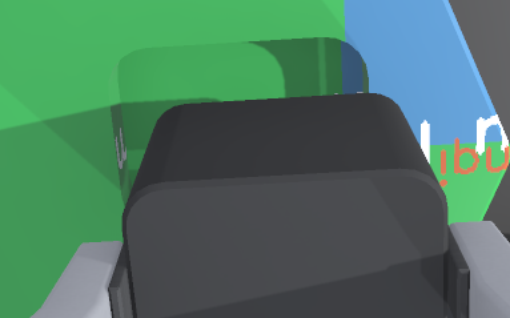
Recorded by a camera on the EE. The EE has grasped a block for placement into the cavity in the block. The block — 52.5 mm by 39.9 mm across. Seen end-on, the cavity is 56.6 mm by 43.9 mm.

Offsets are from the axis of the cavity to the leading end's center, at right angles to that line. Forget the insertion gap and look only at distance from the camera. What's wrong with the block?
Too far from the camera.
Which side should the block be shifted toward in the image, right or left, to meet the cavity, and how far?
Left, 9 mm
